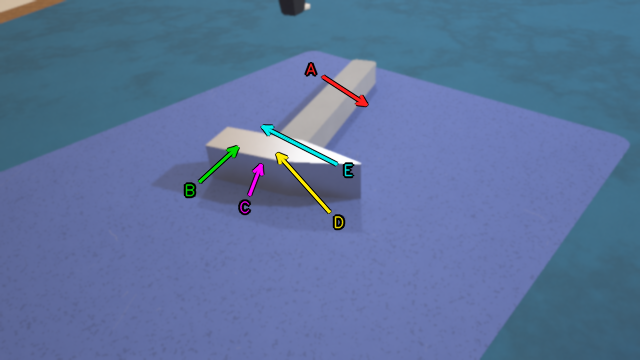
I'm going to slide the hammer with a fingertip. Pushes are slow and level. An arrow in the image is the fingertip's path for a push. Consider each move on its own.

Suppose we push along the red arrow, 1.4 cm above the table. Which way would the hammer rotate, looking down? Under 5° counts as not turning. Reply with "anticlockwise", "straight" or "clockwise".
clockwise

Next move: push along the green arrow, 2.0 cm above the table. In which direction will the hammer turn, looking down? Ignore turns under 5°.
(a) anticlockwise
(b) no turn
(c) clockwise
c

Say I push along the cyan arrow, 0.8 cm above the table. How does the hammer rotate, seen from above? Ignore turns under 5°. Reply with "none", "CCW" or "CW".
CCW

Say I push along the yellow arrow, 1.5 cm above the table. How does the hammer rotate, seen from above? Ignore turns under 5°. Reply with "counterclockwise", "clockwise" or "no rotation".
counterclockwise
